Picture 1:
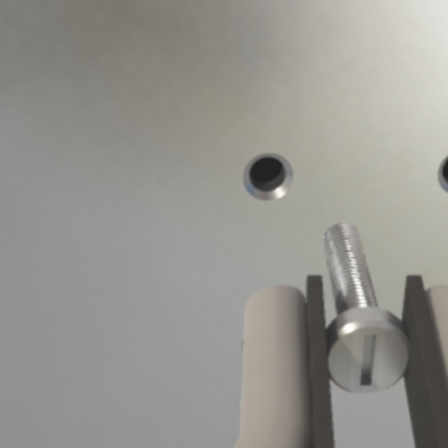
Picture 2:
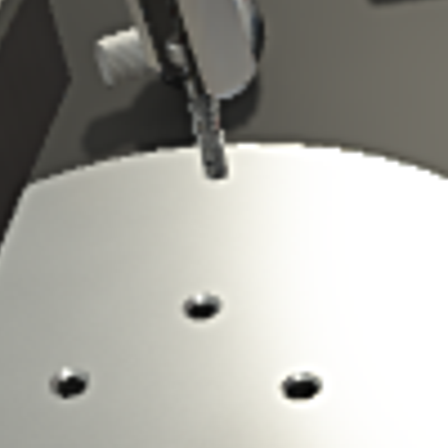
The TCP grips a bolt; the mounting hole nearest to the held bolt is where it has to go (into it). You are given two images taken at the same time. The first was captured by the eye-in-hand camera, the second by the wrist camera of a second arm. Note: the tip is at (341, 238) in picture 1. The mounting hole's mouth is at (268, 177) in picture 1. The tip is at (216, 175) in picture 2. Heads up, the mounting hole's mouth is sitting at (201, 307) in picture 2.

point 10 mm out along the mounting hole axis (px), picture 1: (278, 209)
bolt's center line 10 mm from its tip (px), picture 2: (206, 118)
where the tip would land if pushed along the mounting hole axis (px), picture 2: (238, 308)
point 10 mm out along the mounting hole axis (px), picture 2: (193, 259)

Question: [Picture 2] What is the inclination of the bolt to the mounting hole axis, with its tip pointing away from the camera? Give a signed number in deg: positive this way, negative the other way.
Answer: -5

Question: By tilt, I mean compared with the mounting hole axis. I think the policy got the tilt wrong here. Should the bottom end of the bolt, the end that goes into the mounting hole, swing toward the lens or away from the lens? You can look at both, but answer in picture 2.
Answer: away
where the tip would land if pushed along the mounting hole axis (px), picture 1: (303, 145)
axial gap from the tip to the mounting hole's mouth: 26.7 mm

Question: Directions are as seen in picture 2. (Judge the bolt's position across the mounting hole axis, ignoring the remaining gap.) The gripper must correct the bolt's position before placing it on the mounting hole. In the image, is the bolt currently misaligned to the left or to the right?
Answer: To the right

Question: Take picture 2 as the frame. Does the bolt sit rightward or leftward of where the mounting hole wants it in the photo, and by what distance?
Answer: Rightward, 5.9 mm

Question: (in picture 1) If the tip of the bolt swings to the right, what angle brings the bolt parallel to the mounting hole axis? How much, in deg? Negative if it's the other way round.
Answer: -5

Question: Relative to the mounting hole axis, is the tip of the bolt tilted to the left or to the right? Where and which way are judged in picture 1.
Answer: right

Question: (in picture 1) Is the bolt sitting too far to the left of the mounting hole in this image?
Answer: No
